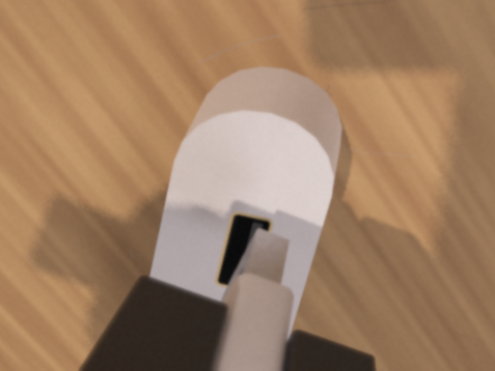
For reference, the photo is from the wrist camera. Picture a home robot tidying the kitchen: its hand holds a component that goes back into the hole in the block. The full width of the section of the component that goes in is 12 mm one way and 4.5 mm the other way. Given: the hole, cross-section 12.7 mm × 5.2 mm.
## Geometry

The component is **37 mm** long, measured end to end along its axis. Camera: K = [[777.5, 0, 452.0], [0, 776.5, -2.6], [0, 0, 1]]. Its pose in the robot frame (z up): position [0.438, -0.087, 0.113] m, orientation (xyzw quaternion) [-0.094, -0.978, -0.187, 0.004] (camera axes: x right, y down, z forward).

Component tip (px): [255, 268]
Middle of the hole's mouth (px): [243, 252]
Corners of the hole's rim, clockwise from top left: [234, 213], [271, 221], [252, 290], [216, 283]
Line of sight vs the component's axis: 38°
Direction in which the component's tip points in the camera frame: [-0.08, -0.32, 0.94]
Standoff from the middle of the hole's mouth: 8 mm
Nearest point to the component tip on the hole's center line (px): [230, 294]
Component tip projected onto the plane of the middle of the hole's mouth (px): [266, 228]
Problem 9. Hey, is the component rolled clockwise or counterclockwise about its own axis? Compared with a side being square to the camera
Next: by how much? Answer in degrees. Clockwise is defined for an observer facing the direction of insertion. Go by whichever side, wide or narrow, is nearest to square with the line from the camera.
12° clockwise
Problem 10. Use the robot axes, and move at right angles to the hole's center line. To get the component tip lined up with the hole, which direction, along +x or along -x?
+x
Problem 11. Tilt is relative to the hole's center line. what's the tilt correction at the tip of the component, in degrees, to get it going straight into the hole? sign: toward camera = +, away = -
+3°
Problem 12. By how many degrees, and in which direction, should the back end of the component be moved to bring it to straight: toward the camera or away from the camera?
3°, away from the camera
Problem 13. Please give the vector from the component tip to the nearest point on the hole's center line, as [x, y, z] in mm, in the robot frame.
[4.4, 3.4, 0.0]
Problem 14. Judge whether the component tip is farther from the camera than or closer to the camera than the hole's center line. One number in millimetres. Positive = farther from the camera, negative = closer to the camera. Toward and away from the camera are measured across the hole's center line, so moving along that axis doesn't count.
-5
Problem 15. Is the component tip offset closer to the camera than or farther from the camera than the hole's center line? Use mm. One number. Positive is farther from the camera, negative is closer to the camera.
-5
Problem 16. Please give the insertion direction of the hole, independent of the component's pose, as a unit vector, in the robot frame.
[0.00, 0.00, -1.00]
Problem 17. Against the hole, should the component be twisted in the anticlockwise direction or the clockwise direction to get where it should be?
anticlockwise
